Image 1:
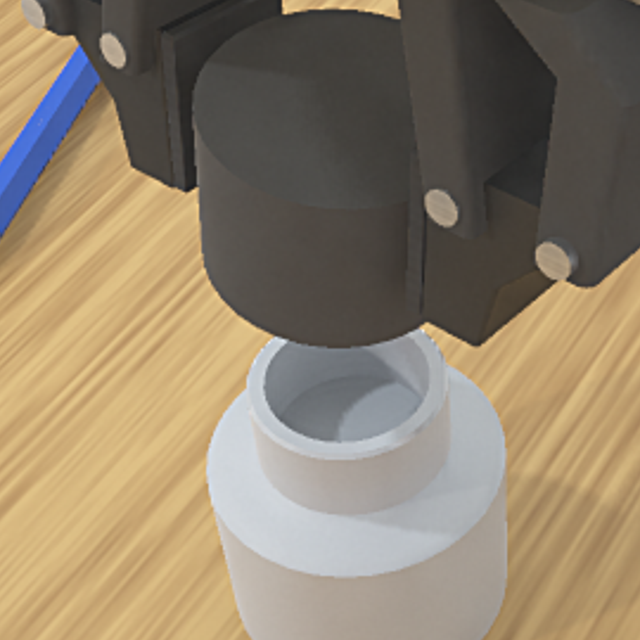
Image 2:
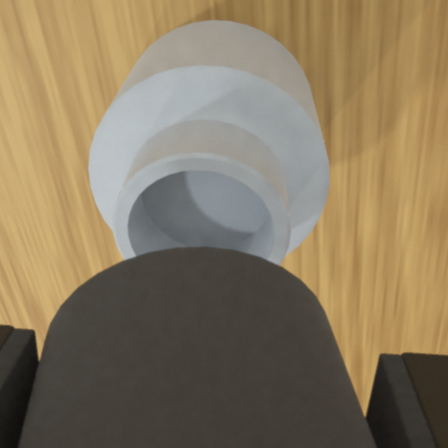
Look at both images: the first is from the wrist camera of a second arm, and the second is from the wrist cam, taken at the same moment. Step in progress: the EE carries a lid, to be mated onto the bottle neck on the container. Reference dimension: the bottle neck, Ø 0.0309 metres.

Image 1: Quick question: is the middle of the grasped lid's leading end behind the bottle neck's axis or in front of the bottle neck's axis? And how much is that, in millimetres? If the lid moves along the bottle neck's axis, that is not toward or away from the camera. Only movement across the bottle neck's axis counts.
in front, 0.8 mm
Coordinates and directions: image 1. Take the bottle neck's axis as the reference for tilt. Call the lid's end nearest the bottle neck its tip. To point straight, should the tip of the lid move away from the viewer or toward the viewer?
toward
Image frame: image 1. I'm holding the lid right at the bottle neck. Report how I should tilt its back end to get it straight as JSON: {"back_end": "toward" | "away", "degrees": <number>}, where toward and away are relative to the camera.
{"back_end": "away", "degrees": 6}
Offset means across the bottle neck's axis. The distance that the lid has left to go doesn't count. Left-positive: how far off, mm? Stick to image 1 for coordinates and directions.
-0.7 mm
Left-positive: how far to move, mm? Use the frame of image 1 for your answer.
0.7 mm
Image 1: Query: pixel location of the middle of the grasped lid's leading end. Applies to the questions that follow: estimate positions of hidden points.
(335, 246)
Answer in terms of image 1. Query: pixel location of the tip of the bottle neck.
(347, 378)
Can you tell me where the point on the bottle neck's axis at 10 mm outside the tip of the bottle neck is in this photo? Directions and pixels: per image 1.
(341, 332)
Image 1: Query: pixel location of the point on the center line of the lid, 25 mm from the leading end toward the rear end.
(341, 109)
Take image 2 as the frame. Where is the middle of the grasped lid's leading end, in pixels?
(190, 359)
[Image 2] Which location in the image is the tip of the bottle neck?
(200, 235)
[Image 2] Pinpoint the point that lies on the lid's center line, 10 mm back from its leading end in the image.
(195, 428)
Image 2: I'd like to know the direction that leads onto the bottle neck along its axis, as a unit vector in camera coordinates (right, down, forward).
[0.05, -0.54, 0.84]
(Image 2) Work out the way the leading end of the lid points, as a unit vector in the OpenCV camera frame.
[-0.10, -0.54, 0.84]
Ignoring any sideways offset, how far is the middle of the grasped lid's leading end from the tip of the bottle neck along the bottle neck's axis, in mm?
27.7 mm
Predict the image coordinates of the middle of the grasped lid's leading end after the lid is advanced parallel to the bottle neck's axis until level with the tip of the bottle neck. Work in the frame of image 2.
(206, 235)
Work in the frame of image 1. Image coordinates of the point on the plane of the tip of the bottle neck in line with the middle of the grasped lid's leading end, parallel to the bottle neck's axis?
(352, 381)
